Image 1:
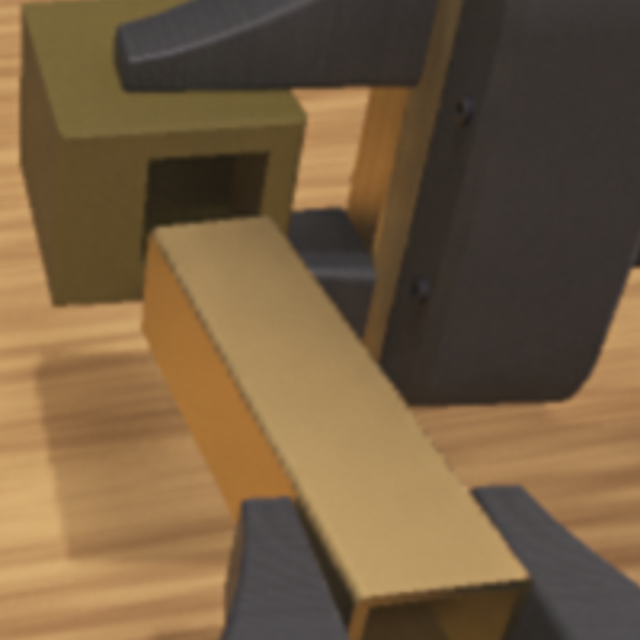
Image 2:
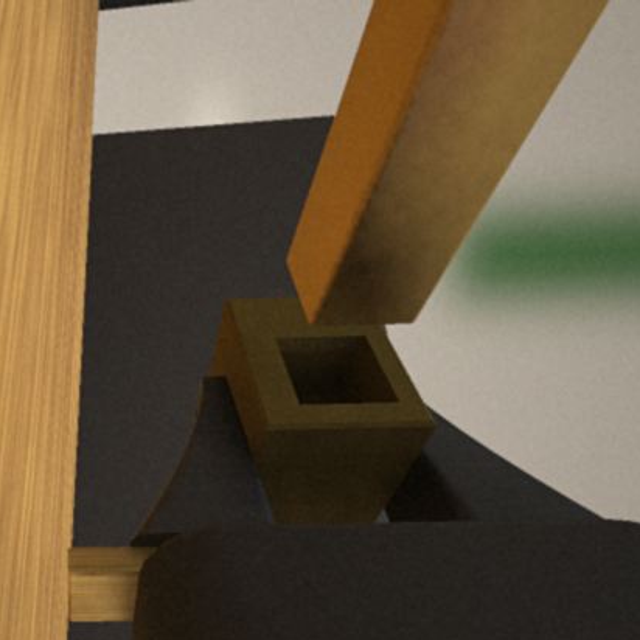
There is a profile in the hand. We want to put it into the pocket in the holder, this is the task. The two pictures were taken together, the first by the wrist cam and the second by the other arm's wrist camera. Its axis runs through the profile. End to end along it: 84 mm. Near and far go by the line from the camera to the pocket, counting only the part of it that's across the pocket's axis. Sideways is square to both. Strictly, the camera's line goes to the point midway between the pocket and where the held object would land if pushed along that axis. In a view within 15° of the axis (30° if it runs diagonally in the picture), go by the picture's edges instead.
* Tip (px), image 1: [205, 277]
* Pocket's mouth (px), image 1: [202, 209]
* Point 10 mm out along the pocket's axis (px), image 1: [215, 237]
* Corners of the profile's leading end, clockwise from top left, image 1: [150, 228], [274, 215], [257, 323], [140, 336]
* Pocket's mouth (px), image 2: [334, 368]
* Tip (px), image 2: [347, 288]
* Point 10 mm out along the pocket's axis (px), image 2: [348, 334]
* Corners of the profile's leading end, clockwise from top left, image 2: [284, 256], [382, 253], [418, 323], [310, 326]
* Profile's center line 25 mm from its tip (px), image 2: [397, 180]
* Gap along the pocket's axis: 19.5 mm
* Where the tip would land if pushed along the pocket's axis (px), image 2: [320, 357]
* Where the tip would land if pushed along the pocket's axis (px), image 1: [181, 220]
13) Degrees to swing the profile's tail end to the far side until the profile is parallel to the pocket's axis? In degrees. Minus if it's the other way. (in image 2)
5
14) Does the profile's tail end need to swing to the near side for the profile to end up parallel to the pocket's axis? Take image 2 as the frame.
No
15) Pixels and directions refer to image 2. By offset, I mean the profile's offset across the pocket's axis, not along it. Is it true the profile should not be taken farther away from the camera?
Yes
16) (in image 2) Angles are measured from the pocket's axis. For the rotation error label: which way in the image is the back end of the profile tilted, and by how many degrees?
Right, 3°
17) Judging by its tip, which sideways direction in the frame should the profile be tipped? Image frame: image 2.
Right
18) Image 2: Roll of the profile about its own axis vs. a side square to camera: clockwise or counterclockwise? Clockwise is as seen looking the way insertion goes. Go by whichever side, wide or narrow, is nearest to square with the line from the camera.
Counterclockwise
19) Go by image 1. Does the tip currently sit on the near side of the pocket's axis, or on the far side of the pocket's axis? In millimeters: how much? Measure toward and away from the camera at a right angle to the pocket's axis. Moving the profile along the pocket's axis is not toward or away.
0.1 mm to the far side
